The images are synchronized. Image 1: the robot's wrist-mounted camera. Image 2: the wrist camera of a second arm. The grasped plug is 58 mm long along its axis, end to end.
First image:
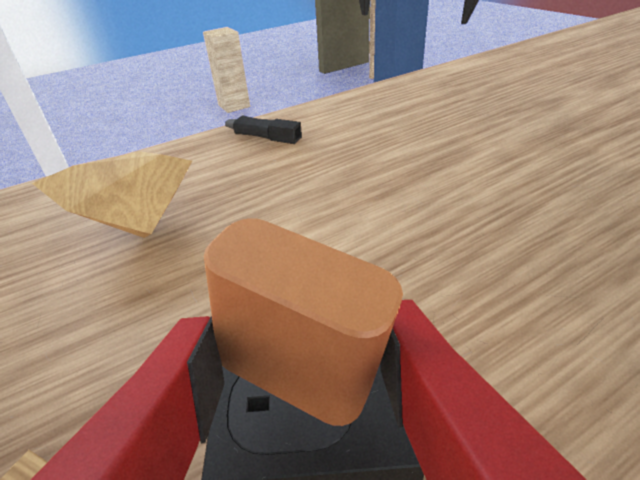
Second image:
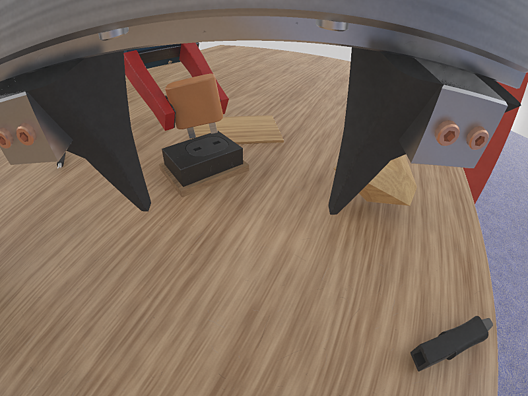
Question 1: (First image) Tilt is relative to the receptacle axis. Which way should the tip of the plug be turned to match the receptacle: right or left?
Right
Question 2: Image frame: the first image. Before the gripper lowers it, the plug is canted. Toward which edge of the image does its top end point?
Right
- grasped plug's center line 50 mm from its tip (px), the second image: (191, 88)
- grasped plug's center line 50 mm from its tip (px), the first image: (299, 290)
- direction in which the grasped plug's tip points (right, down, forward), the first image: [-0.08, 0.74, 0.67]
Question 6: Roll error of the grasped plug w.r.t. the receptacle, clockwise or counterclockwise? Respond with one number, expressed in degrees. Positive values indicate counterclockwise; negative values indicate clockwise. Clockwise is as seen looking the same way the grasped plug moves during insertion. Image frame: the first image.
-30
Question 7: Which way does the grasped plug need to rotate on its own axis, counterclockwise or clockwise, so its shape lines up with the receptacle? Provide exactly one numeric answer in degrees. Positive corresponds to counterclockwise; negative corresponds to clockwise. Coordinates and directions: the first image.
+30
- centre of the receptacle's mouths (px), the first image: (290, 401)
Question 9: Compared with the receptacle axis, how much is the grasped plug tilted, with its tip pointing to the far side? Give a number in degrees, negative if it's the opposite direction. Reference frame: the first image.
+6
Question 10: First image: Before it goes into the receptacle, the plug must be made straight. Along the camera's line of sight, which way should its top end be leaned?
Away from the camera
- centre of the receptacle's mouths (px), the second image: (206, 145)
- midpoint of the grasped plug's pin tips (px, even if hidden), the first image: (290, 391)
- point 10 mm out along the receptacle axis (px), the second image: (206, 136)
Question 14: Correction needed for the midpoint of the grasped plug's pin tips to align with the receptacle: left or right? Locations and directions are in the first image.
left
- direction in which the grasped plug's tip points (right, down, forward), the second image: [0.12, 0.75, 0.65]
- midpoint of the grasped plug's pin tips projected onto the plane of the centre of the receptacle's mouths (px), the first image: (293, 409)
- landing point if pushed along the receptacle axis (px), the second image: (204, 144)
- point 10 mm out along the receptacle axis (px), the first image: (287, 384)
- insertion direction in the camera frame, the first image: [0.07, 0.78, 0.62]
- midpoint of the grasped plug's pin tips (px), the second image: (203, 135)
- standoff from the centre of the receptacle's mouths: 0.0110 m
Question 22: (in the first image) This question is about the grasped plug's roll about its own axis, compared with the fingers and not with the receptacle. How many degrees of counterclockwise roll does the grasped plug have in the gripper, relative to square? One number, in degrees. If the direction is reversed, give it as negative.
-30
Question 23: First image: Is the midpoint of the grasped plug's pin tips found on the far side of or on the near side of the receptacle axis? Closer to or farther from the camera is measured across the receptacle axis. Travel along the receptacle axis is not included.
near side
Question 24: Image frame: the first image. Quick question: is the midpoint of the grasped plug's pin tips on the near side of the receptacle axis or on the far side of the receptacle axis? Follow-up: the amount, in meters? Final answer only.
near side, 0.0034 m
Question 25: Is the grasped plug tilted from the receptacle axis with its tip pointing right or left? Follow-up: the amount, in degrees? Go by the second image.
right, 9°
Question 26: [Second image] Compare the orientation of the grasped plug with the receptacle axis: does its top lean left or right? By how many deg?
left, 9°
